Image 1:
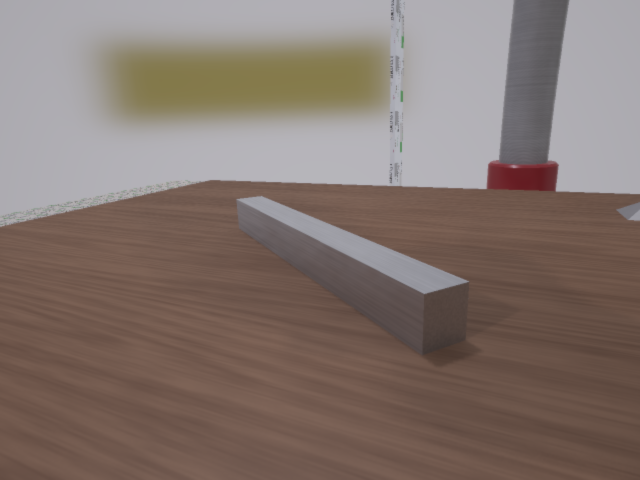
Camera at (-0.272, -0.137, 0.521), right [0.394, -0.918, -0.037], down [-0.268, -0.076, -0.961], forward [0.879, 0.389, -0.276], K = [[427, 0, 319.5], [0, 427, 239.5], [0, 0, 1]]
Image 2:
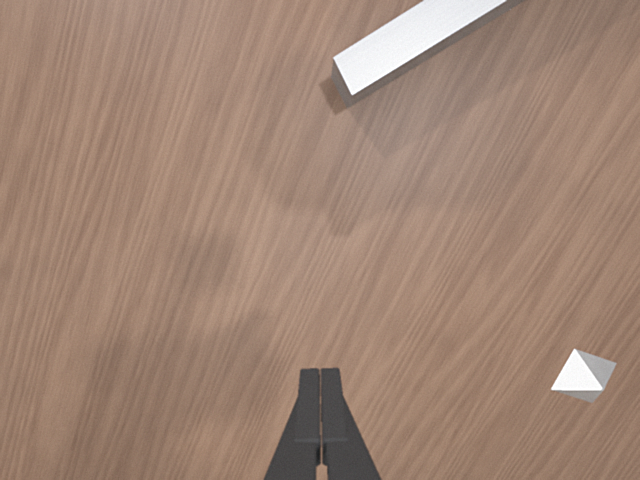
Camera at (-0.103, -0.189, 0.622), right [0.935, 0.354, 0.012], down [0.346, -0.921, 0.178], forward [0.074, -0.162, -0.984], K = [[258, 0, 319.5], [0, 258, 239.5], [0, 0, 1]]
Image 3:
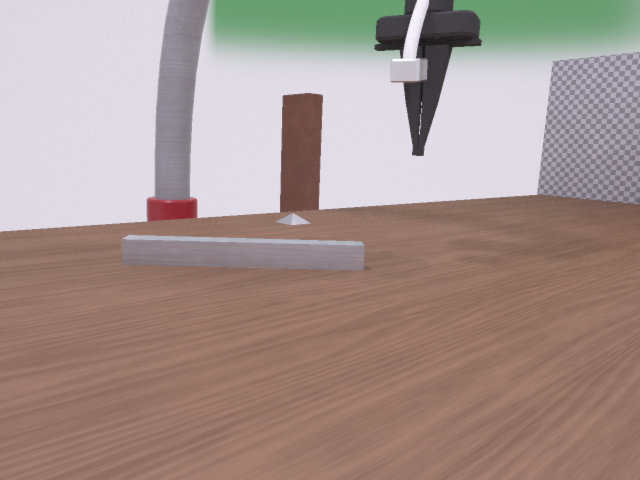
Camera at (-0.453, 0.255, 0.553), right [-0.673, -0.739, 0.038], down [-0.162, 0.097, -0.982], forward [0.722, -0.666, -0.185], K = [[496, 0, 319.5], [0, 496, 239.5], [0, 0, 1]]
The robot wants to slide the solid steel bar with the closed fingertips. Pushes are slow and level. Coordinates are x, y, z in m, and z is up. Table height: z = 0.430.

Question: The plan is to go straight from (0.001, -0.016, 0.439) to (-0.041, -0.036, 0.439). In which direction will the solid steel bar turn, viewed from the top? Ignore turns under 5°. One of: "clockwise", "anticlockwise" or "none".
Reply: none
